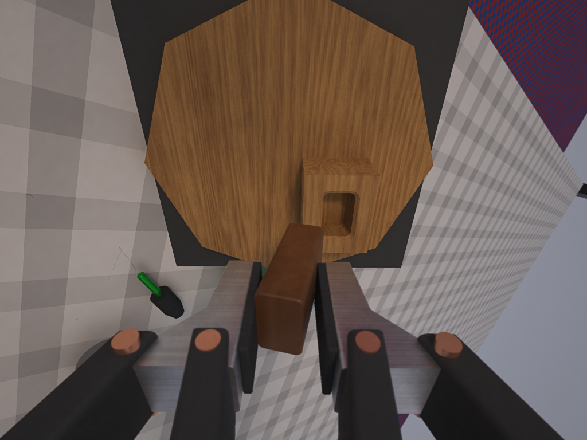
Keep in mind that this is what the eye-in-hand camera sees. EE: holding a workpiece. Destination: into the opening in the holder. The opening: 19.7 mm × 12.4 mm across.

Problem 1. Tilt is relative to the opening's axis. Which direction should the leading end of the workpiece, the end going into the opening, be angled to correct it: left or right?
left

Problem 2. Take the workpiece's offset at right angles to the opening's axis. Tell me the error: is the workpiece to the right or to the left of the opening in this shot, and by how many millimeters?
To the left, 13.5 millimeters

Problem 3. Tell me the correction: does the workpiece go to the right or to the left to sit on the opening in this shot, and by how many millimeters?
To the right, 13.5 millimeters

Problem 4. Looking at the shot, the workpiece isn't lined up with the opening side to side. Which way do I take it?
Right

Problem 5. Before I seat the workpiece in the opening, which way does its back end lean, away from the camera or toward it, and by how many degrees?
Toward the camera, by 3.3 degrees.

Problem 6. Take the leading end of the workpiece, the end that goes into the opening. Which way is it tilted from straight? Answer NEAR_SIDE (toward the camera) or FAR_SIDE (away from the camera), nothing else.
FAR_SIDE

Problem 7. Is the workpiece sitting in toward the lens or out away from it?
in

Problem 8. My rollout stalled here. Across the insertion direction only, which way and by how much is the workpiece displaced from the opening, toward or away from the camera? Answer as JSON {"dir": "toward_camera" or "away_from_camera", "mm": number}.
{"dir": "toward_camera", "mm": 2.9}
